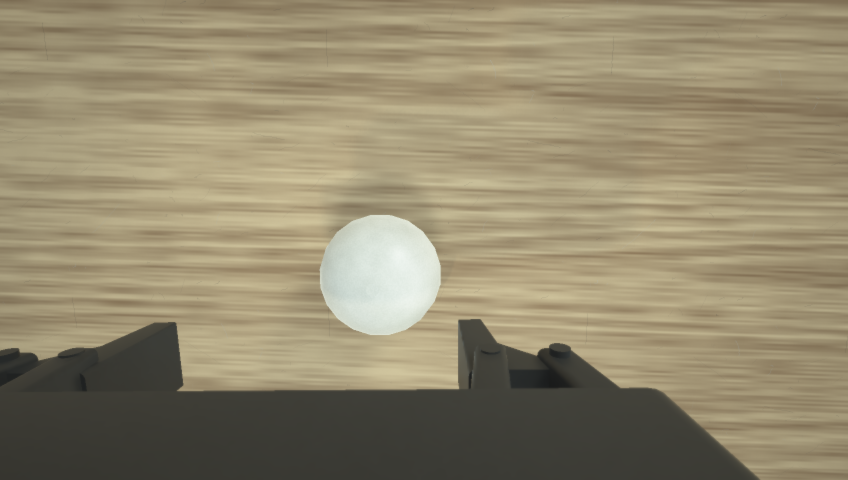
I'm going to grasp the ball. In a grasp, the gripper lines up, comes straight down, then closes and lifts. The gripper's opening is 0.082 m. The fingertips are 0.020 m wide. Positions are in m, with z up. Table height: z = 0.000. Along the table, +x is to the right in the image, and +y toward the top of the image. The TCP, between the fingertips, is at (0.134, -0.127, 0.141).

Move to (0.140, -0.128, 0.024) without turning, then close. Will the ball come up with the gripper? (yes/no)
yes

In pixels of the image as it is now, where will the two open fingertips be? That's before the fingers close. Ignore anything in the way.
(314, 268) and (453, 267)

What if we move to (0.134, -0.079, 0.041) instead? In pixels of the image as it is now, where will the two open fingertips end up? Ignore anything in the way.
(291, 185) and (445, 182)

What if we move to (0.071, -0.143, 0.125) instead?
(30, 375) and (267, 373)

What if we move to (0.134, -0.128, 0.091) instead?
(255, 303) and (449, 301)

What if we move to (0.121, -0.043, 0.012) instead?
(282, 124) and (420, 121)

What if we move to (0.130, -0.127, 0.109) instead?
(221, 317) and (439, 315)

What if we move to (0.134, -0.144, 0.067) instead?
(279, 321) and (446, 319)
